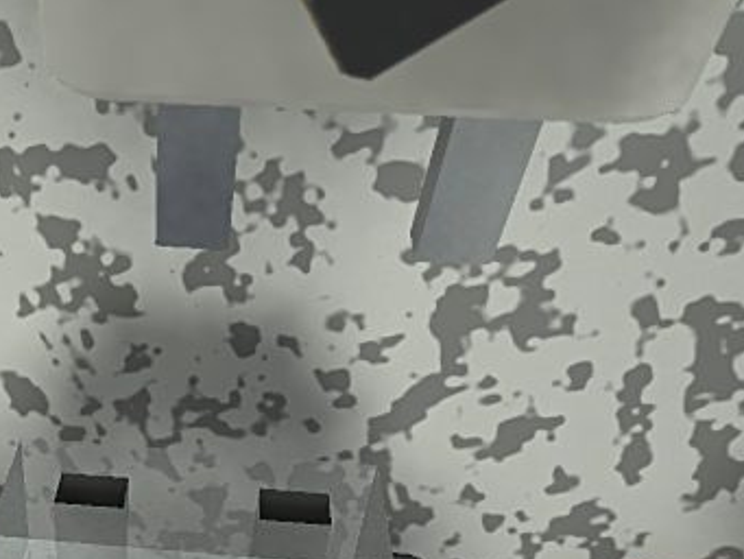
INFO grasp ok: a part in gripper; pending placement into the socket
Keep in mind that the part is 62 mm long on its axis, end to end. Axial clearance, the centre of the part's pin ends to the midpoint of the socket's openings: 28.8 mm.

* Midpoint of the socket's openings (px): (192, 498)
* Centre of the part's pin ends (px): (319, 245)
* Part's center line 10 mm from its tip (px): (339, 135)
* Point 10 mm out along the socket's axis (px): (198, 422)
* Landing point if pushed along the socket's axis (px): (277, 497)
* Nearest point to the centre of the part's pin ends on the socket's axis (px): (213, 245)

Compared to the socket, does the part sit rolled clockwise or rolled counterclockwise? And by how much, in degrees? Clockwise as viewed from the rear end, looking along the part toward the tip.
0 degrees

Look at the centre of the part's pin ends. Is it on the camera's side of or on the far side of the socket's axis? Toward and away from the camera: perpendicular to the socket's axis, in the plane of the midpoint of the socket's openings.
Far side

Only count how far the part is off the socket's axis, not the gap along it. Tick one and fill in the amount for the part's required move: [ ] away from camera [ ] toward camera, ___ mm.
Toward camera, 1.8 mm

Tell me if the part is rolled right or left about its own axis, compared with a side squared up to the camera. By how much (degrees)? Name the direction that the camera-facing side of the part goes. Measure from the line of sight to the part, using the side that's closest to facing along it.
Right, 8 degrees

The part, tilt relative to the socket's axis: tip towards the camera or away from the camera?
Away

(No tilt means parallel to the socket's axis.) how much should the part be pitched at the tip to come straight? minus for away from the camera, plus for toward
+10°
